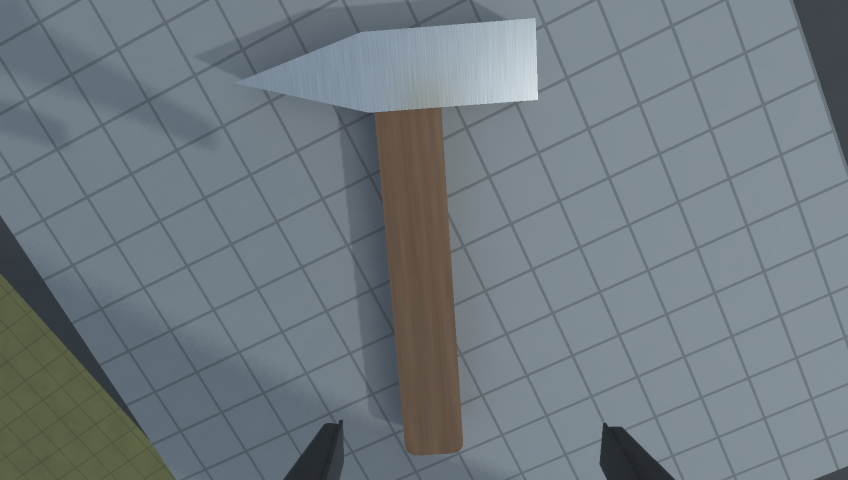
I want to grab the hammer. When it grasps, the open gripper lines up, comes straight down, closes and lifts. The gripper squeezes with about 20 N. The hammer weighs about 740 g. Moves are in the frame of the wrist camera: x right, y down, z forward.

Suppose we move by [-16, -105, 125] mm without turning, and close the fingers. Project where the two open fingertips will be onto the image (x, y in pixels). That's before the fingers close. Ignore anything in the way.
[346, 100] and [474, 101]

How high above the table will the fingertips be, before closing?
8 mm

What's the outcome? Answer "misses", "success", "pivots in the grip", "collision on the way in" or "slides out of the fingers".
collision on the way in
